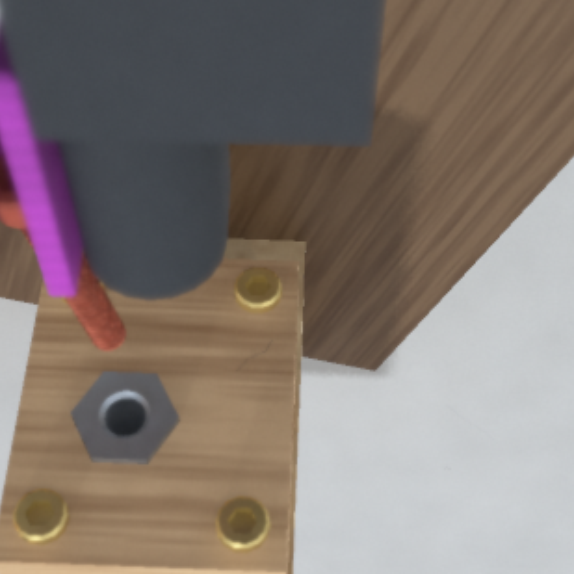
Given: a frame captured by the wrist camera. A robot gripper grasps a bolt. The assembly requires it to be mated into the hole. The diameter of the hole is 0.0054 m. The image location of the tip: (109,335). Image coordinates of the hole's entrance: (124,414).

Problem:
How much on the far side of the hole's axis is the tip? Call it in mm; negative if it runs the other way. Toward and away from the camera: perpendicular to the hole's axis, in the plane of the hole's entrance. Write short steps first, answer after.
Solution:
Tip at (109,335), hole at (124,414)
Gap along the axis ≈ 22.6 mm
Pushed straight in, it lands at (131,420)
Its miss has a component of 7.1 px closer to the camera
Scale that way ≈ 7.02 px/mm
Offset = 7.1 / 7.02 = 1.0 mm
So: -1.0

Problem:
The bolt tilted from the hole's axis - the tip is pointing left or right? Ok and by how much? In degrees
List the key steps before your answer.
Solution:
Tip at (109,335)
10 mm back along its center line: (85,296)
If it were straight, that would be at (97,289)
The difference has a component of 12.9 px left
At about 9.75 px/mm, that's 12.9 / 9.75 = 1.3 mm
Its back end leans asin(1.3 / 10) = 7° that way, so its tip points right
So: 7° right

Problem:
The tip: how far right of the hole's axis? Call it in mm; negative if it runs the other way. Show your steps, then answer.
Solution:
Tip at (109,335), hole at (124,414)
Gap along the axis ≈ 22.6 mm
Pushed straight in, it lands at (131,420)
Its miss has a component of 5.7 px right
Scale that way ≈ 7.89 px/mm
Offset = 5.7 / 7.89 = 0.7 mm
So: 0.7

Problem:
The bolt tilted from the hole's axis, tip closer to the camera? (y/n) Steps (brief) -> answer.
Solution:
If it were straight, the bolt would be seen about 30° from end-on
It's seen about 29° from end-on
Its back end leans 30 - 29 = 1° closer to the camera, so its tip points farther from the camera
So: no

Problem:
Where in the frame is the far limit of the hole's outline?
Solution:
(119,396)

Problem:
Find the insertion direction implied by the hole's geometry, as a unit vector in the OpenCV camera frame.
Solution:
[-0.02, 0.55, 0.84]
